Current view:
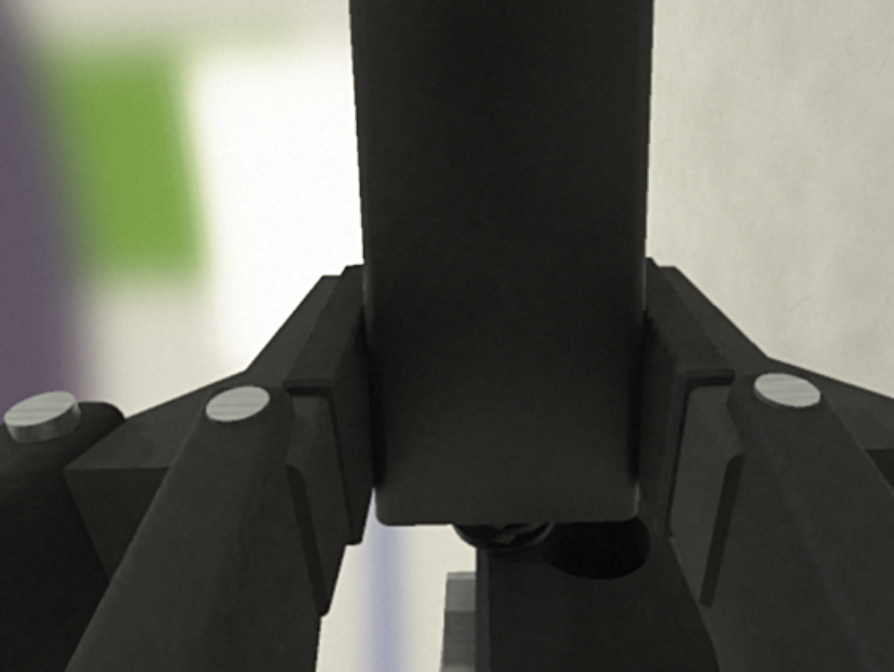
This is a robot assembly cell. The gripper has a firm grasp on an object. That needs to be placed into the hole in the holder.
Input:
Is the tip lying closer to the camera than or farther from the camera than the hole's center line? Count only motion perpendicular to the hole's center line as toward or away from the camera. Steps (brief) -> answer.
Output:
Tip at (502, 514), hole at (590, 534)
Gap along the axis ≈ 1.0 mm
Pushed straight in, it lands at (502, 520)
Its miss has a component of 8.8 px farther from the camera
Scale that way ≈ 4.77 px/mm
Offset = 8.8 / 4.77 = 1.8 mm
Answer: Farther
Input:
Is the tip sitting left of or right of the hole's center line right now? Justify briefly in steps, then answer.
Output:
Tip at (502, 514), hole at (590, 534)
Gap along the axis ≈ 1.0 mm
Pushed straight in, it lands at (502, 520)
Its miss has a component of 88.3 px left
Scale that way ≈ 6.99 px/mm
Offset = 88.3 / 6.99 = 12.6 mm
Answer: Left
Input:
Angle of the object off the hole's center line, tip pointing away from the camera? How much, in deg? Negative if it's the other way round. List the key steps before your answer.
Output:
If it were straight, the object would be seen about 50° from end-on
It's seen about 46° from end-on
Its rear end leans 50 - 46 = 4° closer to the camera, so its tip points farther from the camera
Answer: 4
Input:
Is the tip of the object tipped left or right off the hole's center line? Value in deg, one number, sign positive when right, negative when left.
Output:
0
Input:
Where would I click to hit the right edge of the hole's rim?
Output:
(650, 538)
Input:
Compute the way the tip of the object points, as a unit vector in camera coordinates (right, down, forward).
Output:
[0.02, 0.89, 0.45]
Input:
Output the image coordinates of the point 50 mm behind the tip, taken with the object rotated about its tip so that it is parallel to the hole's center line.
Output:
(500, 162)
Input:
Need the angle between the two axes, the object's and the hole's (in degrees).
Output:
5°
